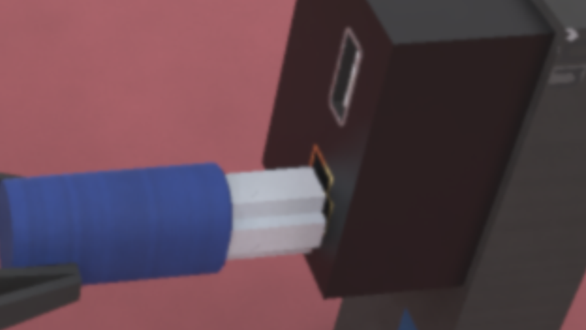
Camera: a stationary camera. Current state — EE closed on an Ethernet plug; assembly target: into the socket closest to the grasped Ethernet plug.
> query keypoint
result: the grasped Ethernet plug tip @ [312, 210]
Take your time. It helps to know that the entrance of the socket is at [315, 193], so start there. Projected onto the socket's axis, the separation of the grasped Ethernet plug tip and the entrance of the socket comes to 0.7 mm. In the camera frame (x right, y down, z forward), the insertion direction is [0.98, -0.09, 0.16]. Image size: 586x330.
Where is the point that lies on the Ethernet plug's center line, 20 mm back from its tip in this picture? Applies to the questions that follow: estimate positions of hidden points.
[186, 220]
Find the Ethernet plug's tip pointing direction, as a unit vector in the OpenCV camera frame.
[0.98, -0.09, 0.17]
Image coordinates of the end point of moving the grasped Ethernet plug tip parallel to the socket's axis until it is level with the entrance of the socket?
[316, 209]
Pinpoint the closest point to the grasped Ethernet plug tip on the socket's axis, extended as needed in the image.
[311, 193]
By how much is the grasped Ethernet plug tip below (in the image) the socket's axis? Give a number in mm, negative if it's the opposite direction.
+2
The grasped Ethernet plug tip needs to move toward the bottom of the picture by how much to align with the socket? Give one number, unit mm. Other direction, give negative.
-2
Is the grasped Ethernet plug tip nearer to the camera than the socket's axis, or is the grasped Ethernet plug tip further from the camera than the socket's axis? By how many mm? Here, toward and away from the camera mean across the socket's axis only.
0 mm
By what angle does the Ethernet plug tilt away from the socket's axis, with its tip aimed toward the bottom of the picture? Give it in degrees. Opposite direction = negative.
0
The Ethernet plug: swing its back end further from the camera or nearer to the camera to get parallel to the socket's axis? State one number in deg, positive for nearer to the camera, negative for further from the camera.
0
